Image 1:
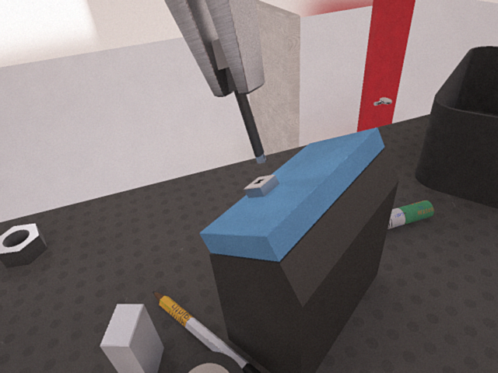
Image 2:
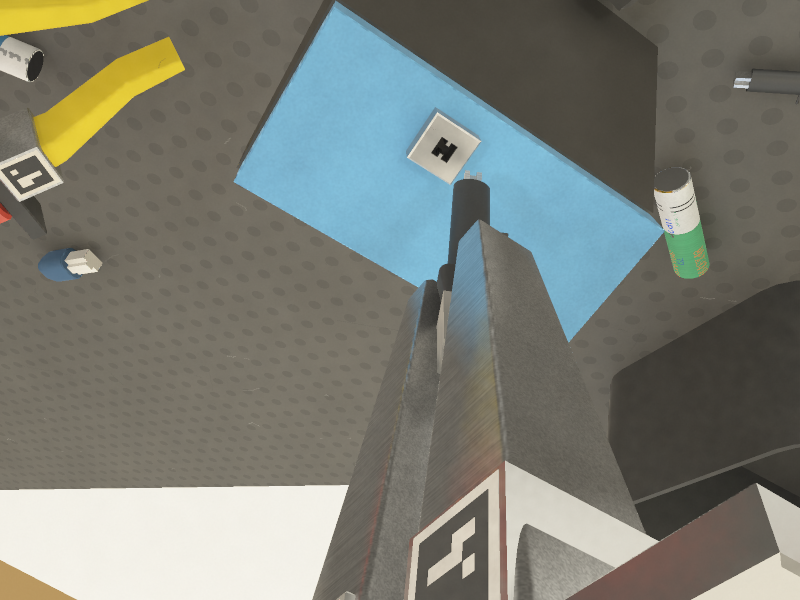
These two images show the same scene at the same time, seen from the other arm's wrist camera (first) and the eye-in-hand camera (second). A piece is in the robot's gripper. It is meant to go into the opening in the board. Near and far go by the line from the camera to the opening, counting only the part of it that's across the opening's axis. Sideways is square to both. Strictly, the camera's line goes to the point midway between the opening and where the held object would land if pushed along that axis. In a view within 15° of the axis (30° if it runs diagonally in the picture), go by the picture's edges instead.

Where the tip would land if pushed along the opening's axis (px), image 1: (268, 174)
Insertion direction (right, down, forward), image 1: [0.44, 0.86, 0.27]
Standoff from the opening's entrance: 7.7 mm
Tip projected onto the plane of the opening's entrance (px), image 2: (467, 167)
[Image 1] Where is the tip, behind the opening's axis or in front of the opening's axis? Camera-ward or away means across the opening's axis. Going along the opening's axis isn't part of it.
Behind
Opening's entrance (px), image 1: (259, 181)
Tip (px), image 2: (472, 178)
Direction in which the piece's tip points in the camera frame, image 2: [0.09, -0.62, 0.78]
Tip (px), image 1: (261, 161)
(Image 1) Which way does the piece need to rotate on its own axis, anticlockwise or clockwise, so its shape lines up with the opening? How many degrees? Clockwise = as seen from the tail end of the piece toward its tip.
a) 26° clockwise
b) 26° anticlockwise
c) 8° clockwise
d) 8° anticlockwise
a
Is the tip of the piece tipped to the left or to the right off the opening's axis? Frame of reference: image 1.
Left
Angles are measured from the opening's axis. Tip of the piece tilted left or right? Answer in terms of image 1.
Left
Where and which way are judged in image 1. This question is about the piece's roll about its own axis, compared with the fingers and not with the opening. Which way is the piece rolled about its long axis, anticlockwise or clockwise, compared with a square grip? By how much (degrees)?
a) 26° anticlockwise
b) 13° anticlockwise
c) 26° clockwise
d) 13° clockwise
a
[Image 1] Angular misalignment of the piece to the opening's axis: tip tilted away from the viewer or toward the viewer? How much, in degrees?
Away, 11°
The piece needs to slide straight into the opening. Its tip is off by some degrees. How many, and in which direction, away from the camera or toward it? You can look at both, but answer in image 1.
11 degrees, away from the camera.
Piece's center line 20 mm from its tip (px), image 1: (250, 125)
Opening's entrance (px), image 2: (444, 150)
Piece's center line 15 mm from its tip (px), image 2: (470, 212)
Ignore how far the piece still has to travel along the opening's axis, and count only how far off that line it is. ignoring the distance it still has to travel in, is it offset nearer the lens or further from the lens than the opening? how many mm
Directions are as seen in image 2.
further from the lens, 6.2 mm
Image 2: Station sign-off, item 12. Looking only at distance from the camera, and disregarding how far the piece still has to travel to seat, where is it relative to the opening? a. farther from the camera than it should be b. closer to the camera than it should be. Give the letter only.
a
